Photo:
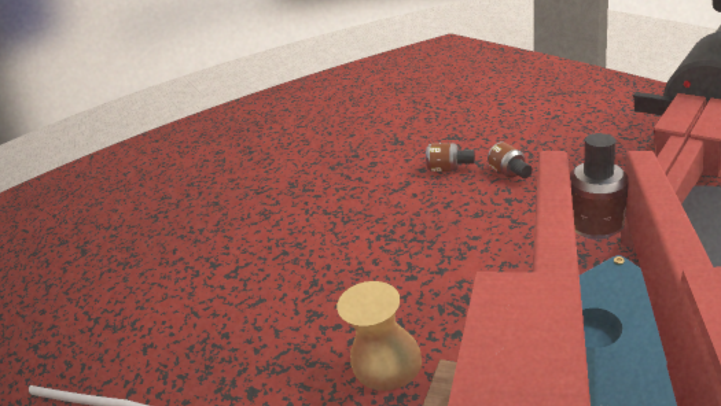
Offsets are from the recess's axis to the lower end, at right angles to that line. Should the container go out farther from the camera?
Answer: No

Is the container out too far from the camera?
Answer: Yes

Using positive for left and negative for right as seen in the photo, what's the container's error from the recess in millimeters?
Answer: +2 mm

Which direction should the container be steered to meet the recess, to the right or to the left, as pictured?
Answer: It should be steered to the right.
